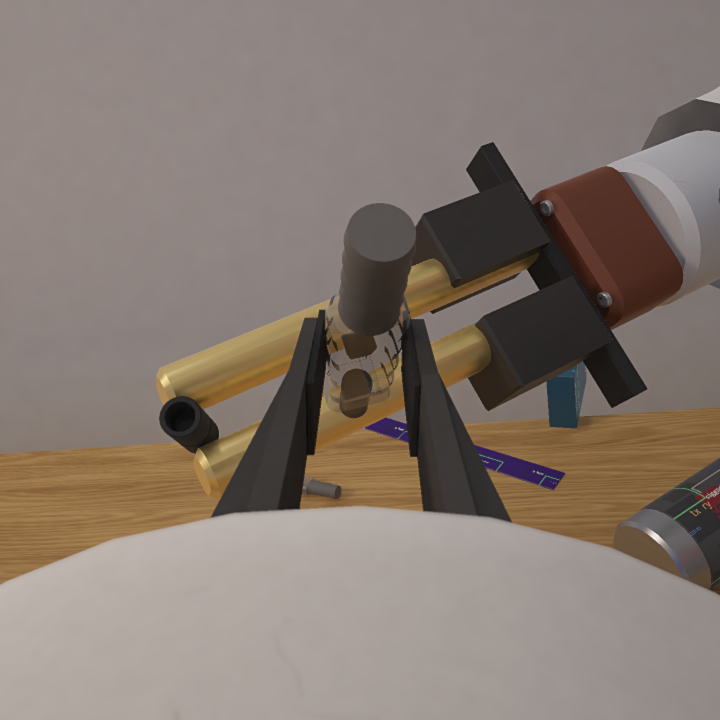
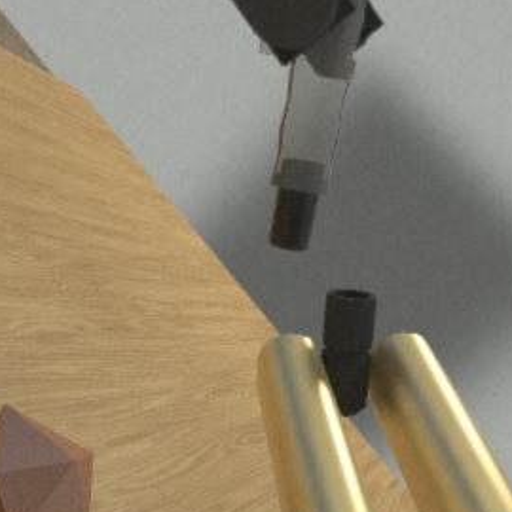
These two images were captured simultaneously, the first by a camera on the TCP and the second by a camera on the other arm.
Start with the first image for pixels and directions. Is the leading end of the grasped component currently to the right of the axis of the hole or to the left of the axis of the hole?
right

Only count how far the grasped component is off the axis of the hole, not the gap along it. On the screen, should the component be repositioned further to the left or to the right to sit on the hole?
It should be repositioned further to the left.

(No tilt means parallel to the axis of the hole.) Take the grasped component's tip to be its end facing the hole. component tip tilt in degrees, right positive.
-4

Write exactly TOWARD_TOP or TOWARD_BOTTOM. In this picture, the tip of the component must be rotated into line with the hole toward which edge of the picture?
TOWARD_TOP

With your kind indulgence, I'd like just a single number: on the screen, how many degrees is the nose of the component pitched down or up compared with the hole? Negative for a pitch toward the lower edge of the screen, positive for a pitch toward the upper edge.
-7°

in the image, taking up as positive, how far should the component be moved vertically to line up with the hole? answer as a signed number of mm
+0.8 mm

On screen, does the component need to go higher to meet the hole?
Yes
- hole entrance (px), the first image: (180, 416)
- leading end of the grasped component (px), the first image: (353, 405)
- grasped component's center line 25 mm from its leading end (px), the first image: (360, 358)
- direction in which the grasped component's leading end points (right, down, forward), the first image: [-0.07, 0.40, 0.91]
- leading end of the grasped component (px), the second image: (288, 245)
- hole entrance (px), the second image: (351, 294)
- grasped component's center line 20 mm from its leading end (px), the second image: (312, 115)
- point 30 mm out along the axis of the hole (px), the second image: (365, 147)
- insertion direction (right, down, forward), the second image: [-0.04, 0.98, 0.19]
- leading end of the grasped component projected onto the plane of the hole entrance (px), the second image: (281, 341)
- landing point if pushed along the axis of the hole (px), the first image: (354, 419)

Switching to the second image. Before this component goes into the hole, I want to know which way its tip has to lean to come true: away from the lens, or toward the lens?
Toward the lens

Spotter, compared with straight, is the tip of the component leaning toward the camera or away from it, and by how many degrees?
Away from the camera, 6°

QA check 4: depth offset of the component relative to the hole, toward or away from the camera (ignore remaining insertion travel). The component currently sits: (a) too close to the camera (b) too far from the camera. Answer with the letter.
a

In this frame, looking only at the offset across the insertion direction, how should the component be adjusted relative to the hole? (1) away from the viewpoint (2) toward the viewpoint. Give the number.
1
